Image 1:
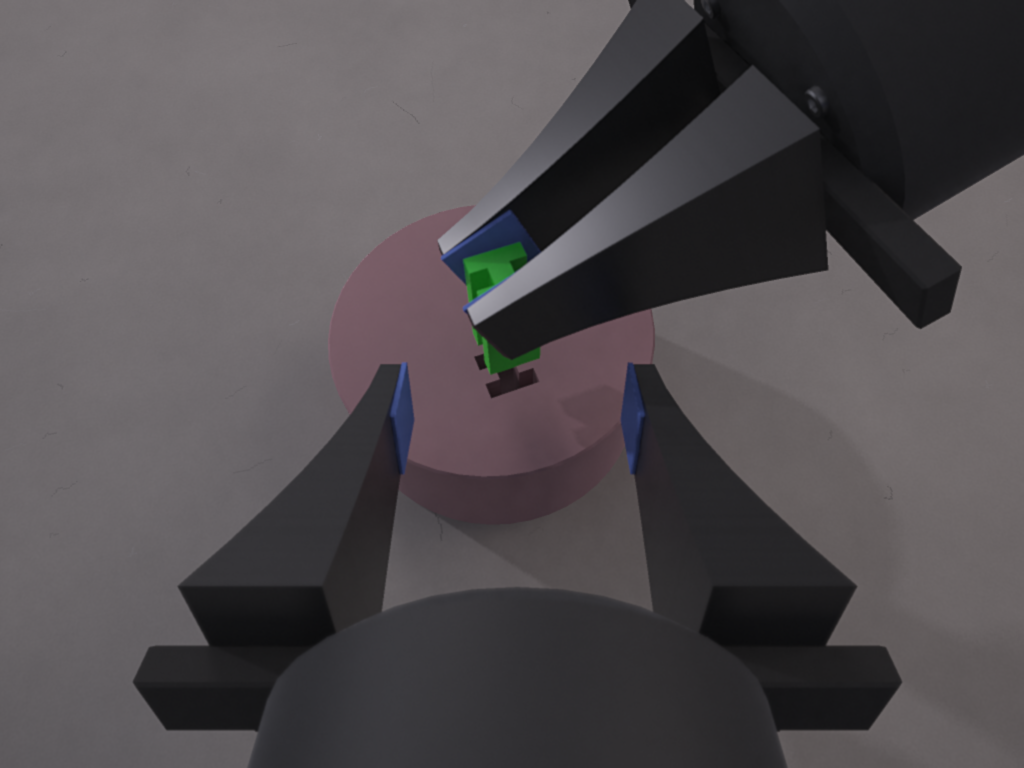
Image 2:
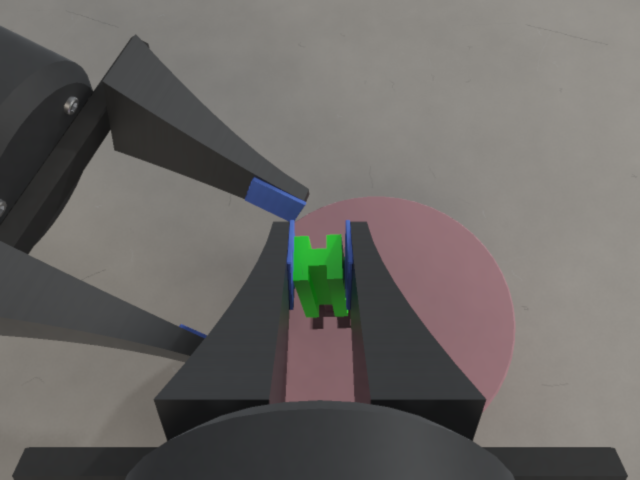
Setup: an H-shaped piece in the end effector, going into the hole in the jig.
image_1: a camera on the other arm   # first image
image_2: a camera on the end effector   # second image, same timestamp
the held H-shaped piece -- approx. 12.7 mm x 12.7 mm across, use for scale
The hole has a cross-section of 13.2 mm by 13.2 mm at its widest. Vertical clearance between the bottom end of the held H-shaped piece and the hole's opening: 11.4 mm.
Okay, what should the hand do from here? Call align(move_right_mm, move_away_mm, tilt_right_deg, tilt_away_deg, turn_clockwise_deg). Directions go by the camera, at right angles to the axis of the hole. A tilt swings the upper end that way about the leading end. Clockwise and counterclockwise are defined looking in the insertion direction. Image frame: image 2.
align(0.1, 0.2, 0, 0, 0)
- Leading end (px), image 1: [506, 345]
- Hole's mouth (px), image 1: [506, 369]
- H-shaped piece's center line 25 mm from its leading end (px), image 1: [502, 282]
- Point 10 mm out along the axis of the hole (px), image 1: [505, 348]
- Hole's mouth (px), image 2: [329, 309]
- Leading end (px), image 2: [326, 297]
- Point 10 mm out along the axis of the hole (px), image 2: [327, 298]
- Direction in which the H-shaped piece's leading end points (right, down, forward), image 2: [0.10, 0.46, 0.88]
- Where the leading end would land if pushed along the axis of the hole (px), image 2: [329, 309]
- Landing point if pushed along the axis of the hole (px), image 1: [507, 368]
